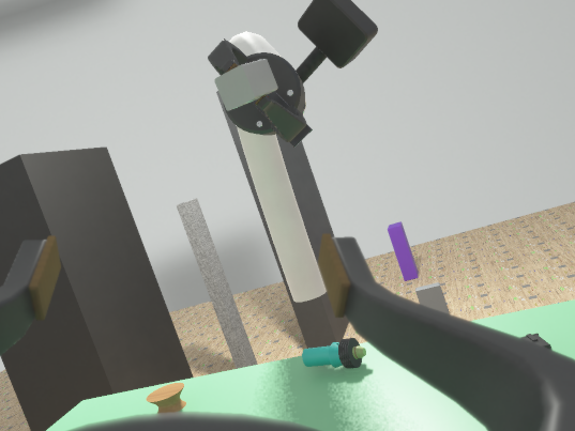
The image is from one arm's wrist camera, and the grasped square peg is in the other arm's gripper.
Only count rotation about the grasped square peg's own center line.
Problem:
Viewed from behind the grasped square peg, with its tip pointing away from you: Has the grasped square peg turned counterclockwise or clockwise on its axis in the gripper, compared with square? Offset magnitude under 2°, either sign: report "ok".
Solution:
Counterclockwise
